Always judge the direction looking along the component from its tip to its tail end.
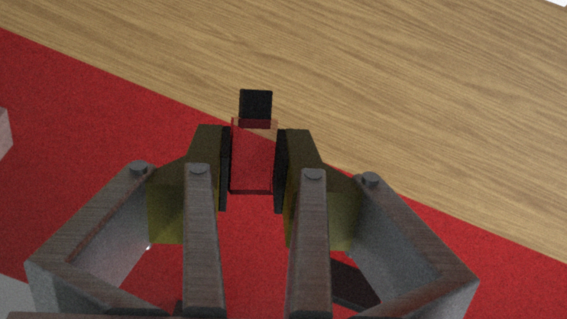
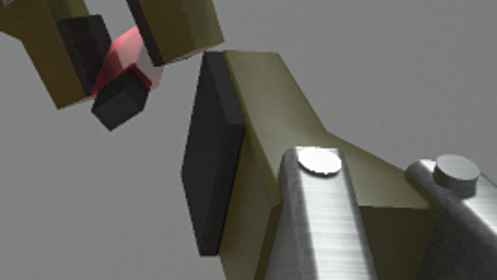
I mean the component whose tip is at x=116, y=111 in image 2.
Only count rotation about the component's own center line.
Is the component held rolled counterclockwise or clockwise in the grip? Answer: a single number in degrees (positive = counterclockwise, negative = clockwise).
10

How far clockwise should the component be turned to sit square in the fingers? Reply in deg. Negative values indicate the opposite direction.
10

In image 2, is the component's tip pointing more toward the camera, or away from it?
toward
